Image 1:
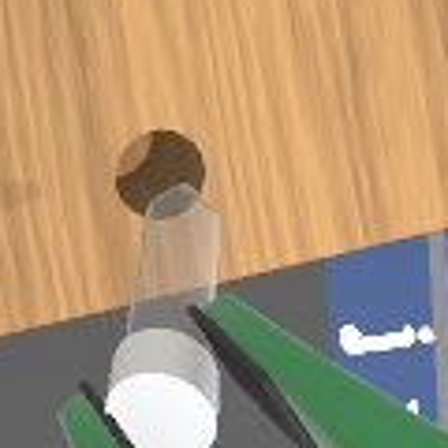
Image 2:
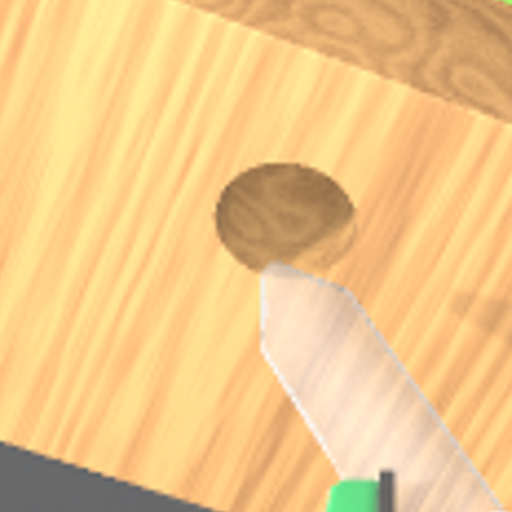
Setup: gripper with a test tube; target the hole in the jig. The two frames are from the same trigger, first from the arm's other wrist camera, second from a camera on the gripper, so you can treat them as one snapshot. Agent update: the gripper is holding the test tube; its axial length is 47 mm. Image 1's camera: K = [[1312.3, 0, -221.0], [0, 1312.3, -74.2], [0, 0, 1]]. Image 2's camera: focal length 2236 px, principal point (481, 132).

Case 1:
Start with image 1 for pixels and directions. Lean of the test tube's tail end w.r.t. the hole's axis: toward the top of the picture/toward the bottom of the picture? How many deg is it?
down, 13 deg

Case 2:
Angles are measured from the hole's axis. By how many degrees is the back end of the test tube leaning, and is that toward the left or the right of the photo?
24°, toward the left.

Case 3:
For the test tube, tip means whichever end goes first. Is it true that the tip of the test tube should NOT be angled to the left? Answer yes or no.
no

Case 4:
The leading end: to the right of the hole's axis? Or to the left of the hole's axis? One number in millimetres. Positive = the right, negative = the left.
0.4
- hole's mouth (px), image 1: (160, 174)
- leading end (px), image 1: (185, 190)
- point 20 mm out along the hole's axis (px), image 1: (219, 220)
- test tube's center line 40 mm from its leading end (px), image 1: (164, 376)
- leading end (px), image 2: (273, 273)
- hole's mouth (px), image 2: (285, 221)
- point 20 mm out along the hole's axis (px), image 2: (264, 359)
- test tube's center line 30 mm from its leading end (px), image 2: (420, 492)
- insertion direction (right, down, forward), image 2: [0.01, -0.54, 0.84]
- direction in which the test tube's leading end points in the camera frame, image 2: [-0.45, -0.52, 0.73]
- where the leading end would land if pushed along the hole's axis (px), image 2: (281, 220)
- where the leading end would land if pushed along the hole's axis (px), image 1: (162, 173)
